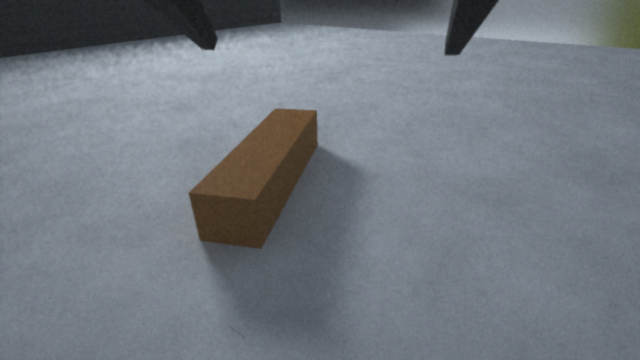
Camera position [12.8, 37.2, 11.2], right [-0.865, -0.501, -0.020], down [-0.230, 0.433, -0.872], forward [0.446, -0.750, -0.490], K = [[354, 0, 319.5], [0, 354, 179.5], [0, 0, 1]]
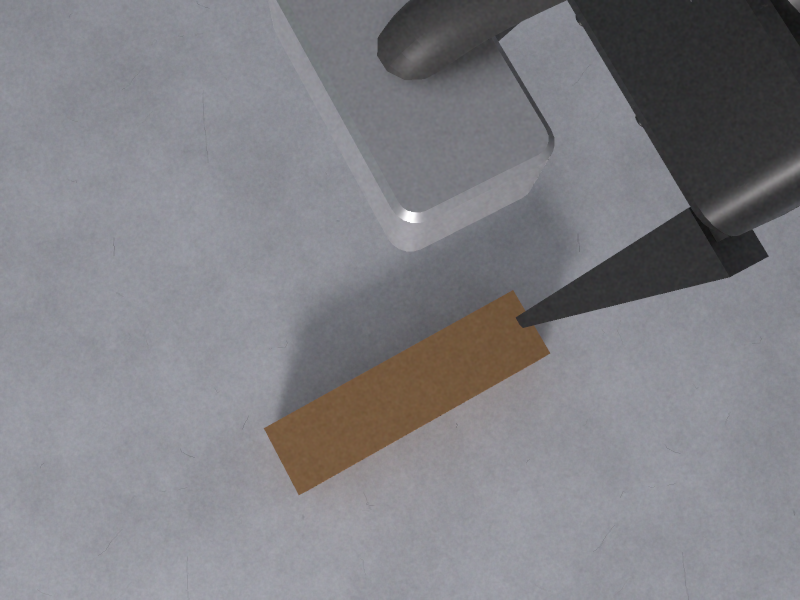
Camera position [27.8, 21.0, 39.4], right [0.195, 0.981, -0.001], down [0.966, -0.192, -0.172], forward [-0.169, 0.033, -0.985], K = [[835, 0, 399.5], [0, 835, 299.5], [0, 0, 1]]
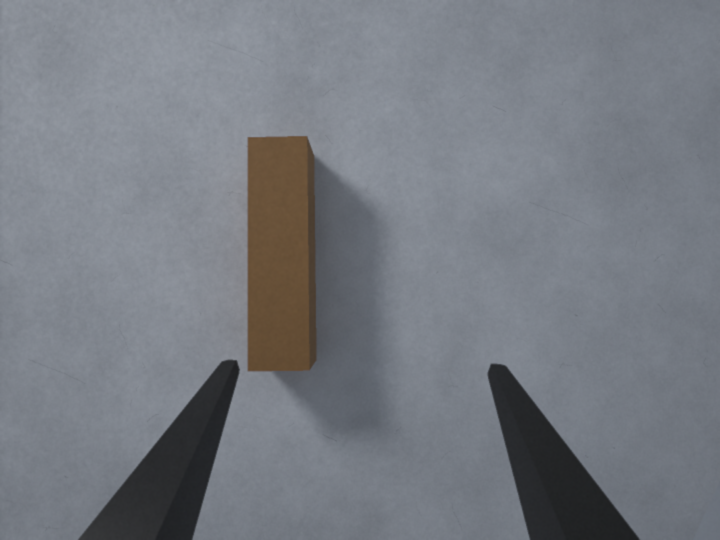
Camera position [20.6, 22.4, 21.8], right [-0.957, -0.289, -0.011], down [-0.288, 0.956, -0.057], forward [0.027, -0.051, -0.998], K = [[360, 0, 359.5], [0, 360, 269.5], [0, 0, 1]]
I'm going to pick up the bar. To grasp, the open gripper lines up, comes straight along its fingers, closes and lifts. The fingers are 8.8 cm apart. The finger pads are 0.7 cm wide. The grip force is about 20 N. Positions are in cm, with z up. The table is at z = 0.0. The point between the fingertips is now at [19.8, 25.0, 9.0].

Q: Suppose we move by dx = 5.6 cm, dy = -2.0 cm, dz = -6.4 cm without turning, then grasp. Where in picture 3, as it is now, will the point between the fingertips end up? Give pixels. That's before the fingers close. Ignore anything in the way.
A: [274, 275]

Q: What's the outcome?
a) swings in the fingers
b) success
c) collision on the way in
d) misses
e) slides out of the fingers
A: b

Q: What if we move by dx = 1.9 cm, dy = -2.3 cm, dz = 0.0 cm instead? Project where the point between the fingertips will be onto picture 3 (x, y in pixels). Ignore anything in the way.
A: [329, 288]

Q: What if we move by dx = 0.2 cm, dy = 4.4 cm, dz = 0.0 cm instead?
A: [321, 490]
